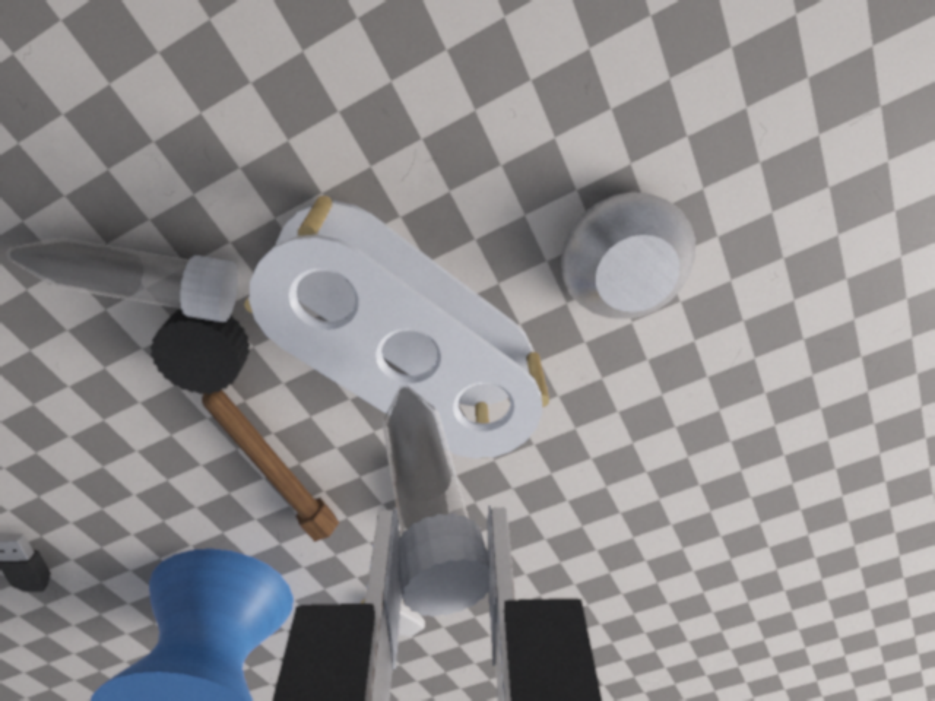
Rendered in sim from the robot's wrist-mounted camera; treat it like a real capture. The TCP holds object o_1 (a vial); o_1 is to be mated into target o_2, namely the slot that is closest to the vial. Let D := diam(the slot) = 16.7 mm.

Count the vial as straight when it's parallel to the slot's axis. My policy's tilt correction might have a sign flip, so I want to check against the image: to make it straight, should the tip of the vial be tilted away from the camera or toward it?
The tip should be tilted away from the camera.

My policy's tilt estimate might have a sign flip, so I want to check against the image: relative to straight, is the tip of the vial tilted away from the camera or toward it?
The tip is tilted toward the camera.

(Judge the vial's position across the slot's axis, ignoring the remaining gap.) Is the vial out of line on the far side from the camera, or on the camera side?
On the far side from the camera, 5 mm.

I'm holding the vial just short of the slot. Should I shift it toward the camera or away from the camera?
I should shift it toward the camera.

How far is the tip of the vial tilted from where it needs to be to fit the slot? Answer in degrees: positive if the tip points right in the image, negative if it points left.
-12.5°

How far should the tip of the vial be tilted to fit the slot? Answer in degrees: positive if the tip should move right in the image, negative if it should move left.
+12.5°

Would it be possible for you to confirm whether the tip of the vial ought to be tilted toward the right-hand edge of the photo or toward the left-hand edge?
It ought to be tilted toward the right-hand edge.
